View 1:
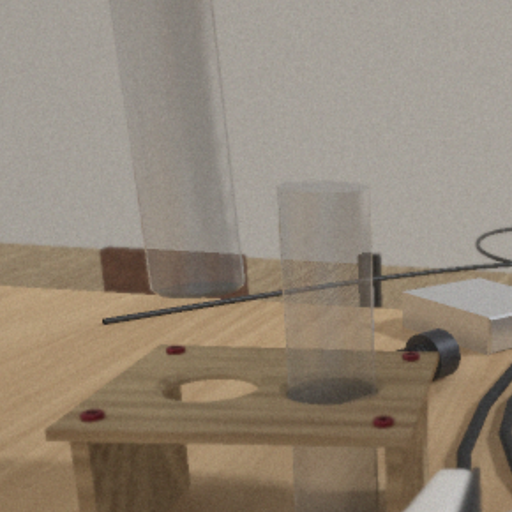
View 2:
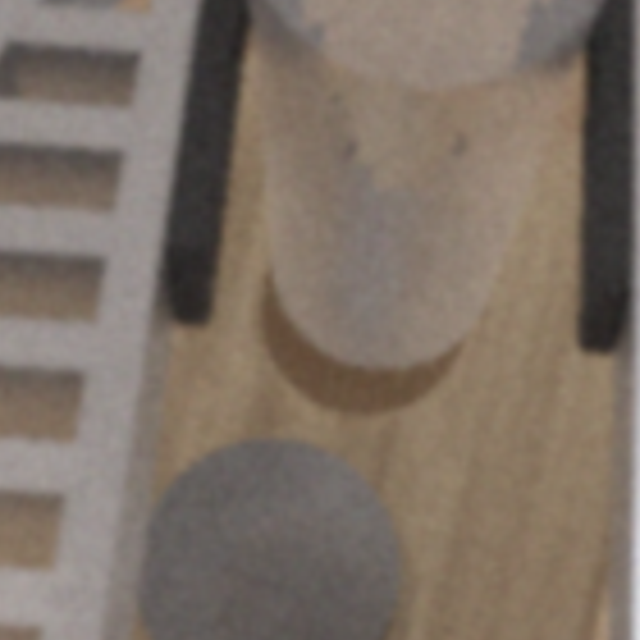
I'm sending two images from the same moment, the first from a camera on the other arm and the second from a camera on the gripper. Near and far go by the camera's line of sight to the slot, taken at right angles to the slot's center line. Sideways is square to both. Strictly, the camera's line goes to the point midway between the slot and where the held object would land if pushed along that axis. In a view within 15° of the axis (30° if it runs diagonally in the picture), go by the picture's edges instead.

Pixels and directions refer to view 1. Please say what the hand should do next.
Swing the grasped test tube's back end 2° right, pivoting on its bottom. Shift the grasped test tube 1 mm right and 2 mm towards the camera. Then guide it straight in.
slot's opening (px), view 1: (210, 383)
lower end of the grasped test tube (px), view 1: (199, 289)
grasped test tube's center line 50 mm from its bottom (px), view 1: (163, 13)
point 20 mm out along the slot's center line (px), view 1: (201, 285)
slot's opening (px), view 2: (364, 309)
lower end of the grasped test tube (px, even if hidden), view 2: (384, 261)
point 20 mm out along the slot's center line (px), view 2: (364, 267)
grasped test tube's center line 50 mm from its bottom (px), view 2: (411, 61)
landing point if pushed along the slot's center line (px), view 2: (382, 301)
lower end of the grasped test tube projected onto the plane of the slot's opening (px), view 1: (207, 381)
